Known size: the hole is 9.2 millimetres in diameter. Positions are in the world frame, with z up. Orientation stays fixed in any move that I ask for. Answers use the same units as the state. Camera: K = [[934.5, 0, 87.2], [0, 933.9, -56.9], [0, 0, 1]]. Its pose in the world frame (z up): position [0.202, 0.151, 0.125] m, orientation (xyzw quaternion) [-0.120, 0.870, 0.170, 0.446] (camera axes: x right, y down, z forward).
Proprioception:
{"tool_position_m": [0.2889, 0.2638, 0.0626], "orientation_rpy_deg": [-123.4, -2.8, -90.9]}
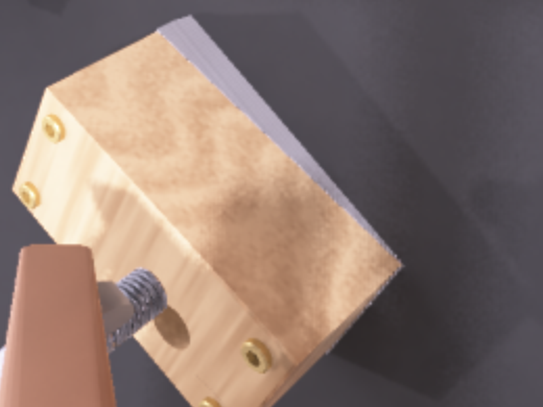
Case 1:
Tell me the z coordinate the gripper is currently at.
0.0626 m

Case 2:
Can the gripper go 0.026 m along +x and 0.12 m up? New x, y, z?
[0.3149, 0.2638, 0.1826]
